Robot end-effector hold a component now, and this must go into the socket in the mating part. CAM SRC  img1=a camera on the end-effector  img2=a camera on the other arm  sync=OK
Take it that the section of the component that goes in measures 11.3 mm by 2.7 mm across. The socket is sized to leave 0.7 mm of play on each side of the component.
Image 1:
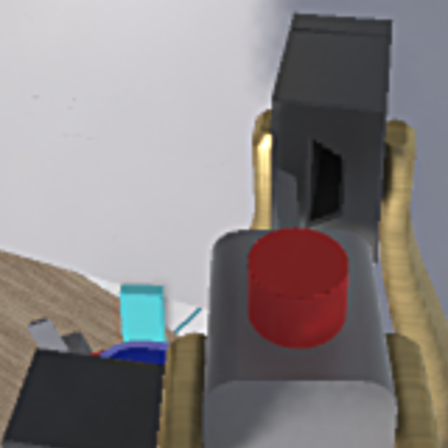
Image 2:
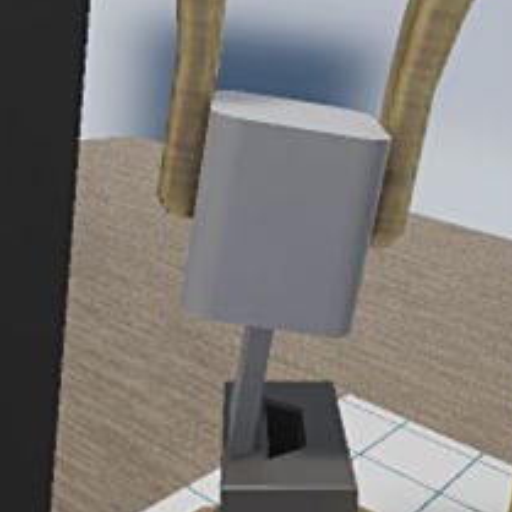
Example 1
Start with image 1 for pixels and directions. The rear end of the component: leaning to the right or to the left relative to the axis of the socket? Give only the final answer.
right
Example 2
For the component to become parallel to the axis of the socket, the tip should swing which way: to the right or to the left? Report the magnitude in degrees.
right, 9°
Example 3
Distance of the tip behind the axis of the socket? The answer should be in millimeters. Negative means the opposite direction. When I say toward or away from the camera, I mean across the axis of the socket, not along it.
+3.2
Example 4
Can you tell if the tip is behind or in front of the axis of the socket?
behind
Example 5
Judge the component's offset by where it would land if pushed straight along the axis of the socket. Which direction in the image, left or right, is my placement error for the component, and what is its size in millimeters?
Left, 5.0 mm
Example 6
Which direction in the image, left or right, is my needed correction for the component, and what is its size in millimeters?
Right, 5.0 mm
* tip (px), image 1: (285, 199)
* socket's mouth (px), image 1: (325, 185)
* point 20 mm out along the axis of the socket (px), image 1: (309, 291)
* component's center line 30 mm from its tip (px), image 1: (294, 379)
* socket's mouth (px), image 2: (283, 426)
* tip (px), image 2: (239, 433)
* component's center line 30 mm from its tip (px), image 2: (283, 193)
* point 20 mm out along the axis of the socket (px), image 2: (285, 271)
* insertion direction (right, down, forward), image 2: [0.00, 0.98, 0.22]
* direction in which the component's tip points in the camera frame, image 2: [-0.16, 0.96, 0.23]
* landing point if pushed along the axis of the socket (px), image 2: (239, 437)
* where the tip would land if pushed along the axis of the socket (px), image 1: (285, 197)
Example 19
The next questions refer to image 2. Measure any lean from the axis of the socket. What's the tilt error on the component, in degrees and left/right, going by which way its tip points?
9° left
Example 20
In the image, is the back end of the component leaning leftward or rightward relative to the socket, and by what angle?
Rightward, 9°
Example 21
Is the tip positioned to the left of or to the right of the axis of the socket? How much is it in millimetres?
left, 5.3 mm
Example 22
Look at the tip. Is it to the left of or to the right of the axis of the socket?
left
